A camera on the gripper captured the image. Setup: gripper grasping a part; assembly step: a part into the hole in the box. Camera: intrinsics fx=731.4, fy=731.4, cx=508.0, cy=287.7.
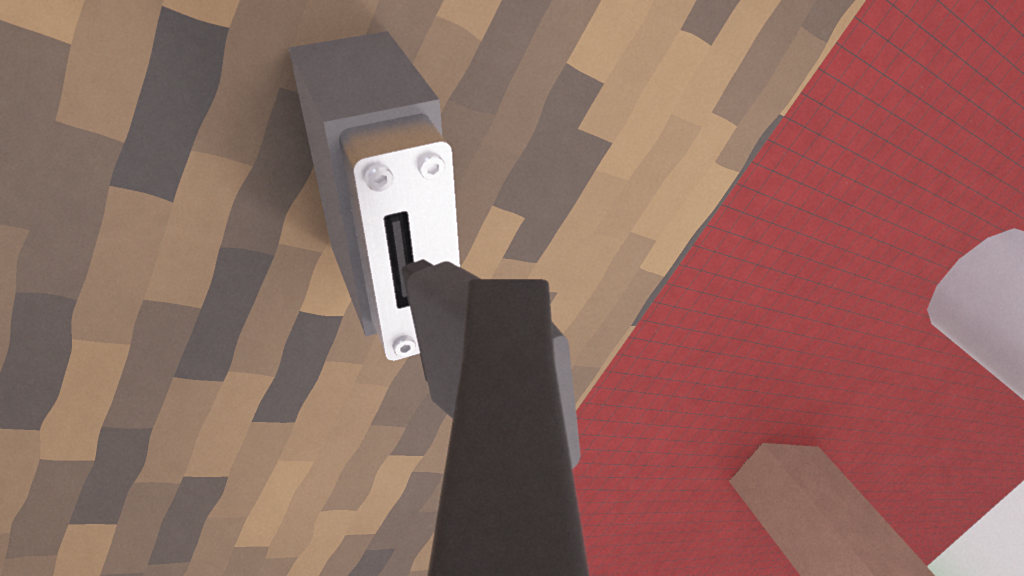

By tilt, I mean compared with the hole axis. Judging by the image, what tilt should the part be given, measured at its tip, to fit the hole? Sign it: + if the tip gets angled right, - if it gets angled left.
17°
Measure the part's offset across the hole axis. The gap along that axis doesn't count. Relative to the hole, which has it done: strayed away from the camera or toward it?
toward
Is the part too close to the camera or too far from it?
Too close
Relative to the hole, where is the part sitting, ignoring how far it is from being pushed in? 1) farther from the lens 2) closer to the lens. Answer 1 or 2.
2
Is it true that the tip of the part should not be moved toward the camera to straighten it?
No
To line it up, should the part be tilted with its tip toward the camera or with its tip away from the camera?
Tilt it 11° with its tip toward the camera.
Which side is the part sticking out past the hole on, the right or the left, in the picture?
left
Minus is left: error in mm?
-1.3 mm
